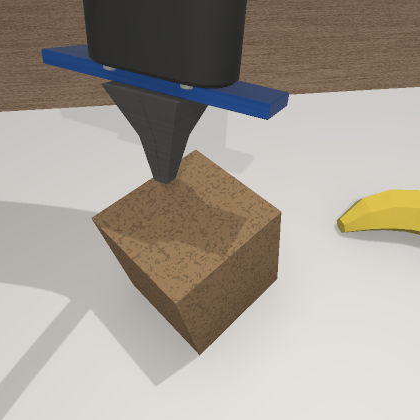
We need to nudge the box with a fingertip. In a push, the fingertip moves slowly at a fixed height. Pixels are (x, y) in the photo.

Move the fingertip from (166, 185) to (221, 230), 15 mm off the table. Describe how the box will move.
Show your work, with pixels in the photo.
In the photo, it goes mostly right.
The center of mass is at (197, 253). Projected to the push's height, it's at (202, 271).
The push's line passes above the center of mass.
Pushing right, above the center of mass, turns it clockwise.
Answer: It slides, and turns clockwise by about 25° (seen from above).
